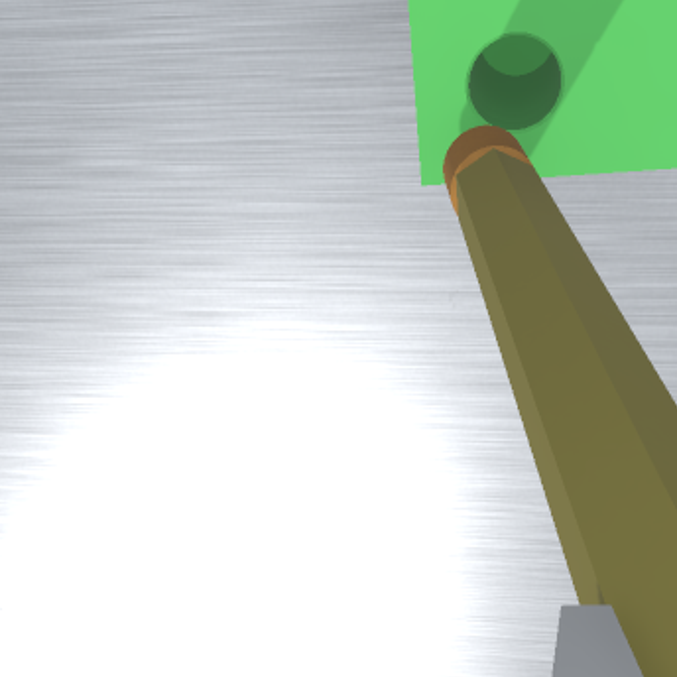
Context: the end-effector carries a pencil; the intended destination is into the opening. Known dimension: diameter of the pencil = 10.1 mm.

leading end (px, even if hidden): (483, 165)
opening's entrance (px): (514, 84)
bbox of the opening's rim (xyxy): [468, 35, 560, 130]
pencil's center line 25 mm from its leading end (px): (510, 226)
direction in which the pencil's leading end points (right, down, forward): [0.01, -0.51, 0.86]
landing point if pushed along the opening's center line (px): (483, 160)
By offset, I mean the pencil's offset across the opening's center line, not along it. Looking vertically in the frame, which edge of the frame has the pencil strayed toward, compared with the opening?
The bottom edge
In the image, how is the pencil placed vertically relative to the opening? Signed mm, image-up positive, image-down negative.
-9.3 mm
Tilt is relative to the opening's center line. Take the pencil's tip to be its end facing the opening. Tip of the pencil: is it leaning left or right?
Left.
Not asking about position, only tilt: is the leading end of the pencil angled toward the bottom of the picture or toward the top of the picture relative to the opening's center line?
down
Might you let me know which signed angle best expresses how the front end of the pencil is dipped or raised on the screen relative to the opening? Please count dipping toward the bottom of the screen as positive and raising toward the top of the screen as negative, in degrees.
+2°
